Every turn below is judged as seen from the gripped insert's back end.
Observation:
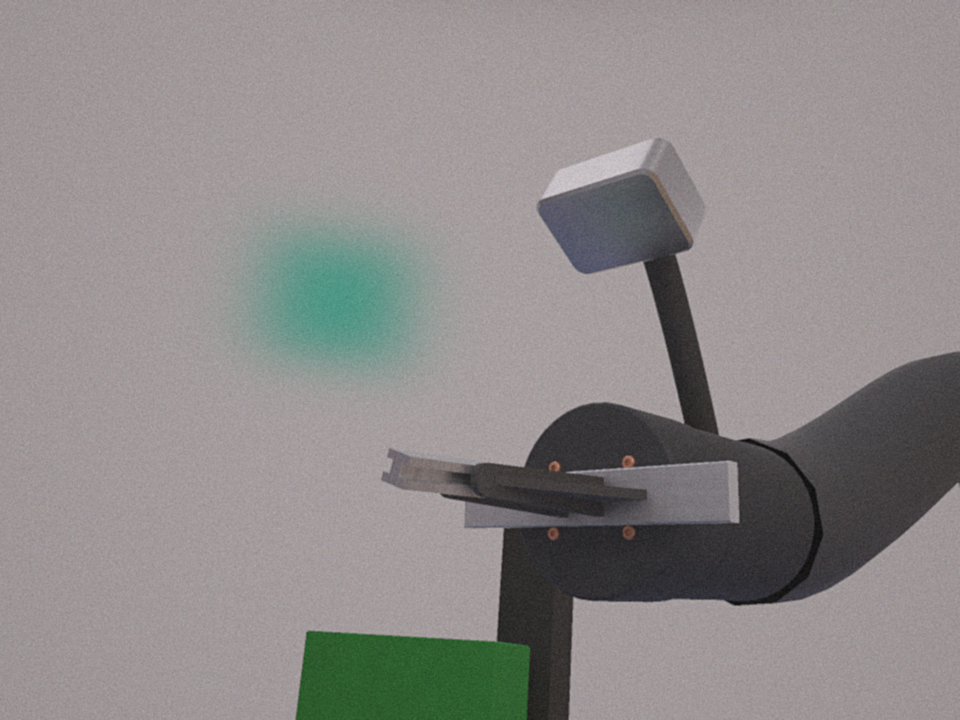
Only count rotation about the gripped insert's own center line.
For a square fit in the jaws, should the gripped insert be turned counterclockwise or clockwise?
Clockwise
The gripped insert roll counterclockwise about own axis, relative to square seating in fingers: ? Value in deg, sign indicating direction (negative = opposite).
19
